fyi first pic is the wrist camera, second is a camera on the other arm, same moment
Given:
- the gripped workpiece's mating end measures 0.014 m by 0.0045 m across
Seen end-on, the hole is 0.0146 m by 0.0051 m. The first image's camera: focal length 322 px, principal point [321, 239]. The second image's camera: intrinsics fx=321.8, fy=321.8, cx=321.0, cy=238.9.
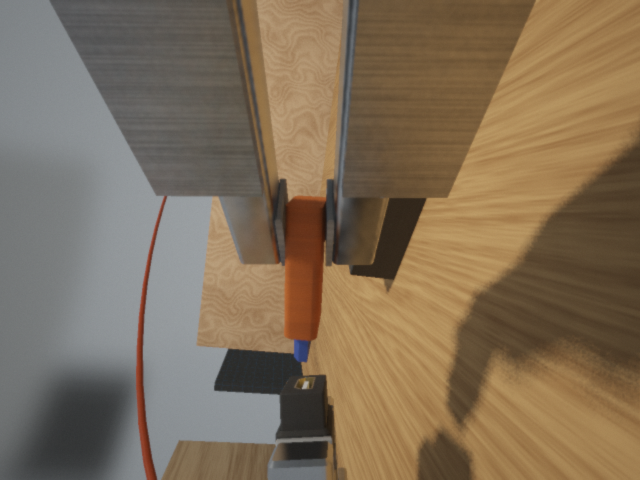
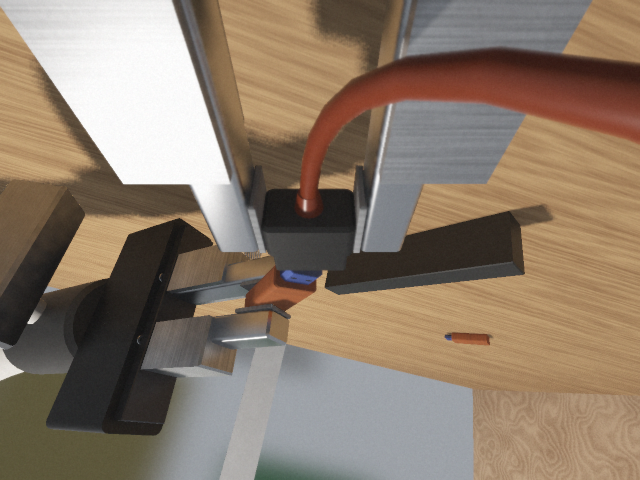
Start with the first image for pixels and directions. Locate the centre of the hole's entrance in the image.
[305, 382]

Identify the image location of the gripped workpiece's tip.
[303, 348]

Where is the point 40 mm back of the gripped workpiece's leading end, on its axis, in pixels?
[306, 232]

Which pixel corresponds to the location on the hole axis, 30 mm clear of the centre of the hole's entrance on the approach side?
[300, 291]

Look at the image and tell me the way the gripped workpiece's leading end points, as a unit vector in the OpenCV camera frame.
[-0.04, 0.95, 0.30]

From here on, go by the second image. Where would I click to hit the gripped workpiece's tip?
[306, 270]

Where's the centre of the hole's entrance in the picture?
[311, 253]

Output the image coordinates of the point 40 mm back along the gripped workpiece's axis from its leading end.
[269, 299]

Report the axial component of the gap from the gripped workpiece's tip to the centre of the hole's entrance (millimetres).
11.2 mm

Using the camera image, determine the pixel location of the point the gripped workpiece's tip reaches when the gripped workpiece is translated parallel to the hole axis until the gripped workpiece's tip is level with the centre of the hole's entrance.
[305, 253]

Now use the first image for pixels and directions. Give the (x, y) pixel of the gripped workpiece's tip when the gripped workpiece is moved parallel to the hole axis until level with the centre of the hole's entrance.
[304, 384]

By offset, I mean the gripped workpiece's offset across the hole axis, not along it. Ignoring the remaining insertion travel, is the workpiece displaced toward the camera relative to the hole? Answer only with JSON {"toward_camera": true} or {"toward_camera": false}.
{"toward_camera": true}

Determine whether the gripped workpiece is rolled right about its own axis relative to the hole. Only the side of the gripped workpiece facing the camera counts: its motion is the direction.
no

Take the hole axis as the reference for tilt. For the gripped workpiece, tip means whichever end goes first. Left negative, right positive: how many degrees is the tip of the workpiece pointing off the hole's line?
-4°

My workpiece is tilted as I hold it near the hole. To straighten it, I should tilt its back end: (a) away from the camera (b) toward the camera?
a

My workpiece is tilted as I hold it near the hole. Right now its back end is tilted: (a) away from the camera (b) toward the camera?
b

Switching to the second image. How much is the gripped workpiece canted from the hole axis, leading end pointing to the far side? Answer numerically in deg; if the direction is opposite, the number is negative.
-10

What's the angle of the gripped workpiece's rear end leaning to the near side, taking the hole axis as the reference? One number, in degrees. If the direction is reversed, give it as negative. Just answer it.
-10
